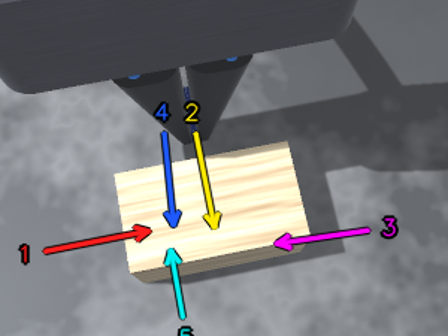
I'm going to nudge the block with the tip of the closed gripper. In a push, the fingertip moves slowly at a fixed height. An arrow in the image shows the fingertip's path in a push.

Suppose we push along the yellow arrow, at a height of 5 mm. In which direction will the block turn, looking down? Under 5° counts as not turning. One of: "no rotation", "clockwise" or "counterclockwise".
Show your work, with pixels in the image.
The push goes from [195, 133] to [214, 226].
In the image, it goes mostly down.
The center of mass is at [212, 215]. Projected to the push's height, it's at [213, 221].
The push's line passes through the center of mass.
Pushing down, through the center of mass, slides it with almost no turn.
Answer: no rotation
